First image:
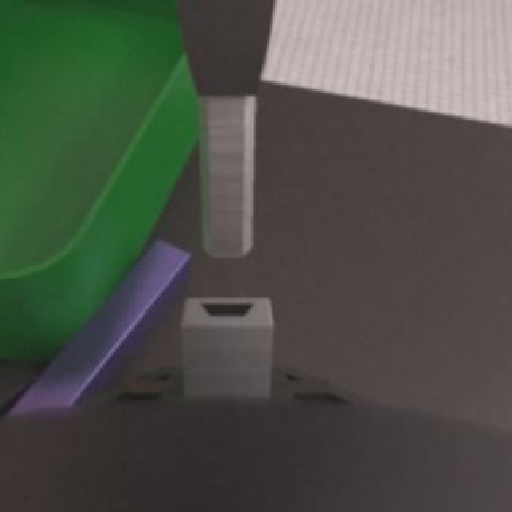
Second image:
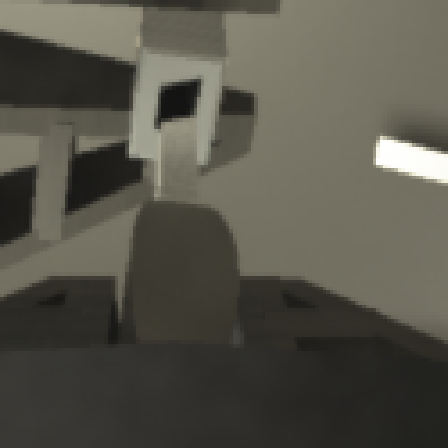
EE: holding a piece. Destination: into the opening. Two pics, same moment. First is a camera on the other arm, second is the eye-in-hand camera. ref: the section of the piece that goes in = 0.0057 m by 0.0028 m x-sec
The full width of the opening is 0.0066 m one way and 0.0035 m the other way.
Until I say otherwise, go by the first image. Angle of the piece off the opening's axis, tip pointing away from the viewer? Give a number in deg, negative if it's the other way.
0.0
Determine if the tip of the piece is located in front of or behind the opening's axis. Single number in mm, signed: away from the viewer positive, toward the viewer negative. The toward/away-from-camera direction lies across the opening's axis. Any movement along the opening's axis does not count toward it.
0
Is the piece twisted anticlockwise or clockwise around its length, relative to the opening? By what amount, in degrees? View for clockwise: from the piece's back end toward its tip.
0.0°
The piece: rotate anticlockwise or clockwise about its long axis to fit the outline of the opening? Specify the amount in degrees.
0.0°
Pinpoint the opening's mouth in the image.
(227, 309)
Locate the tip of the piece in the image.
(227, 253)
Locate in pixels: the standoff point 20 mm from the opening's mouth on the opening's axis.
(227, 125)
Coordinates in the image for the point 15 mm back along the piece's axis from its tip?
(226, 102)
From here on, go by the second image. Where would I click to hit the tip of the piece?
(175, 143)
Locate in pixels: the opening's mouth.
(176, 109)
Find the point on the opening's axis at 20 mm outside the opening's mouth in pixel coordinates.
(176, 217)
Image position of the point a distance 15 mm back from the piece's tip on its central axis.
(175, 229)
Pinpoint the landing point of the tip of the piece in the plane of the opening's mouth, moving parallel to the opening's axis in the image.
(175, 109)
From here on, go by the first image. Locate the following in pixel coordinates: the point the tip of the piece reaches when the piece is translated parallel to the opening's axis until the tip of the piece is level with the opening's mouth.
(227, 310)
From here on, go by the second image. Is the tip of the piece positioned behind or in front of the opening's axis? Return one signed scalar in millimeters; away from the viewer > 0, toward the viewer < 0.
0
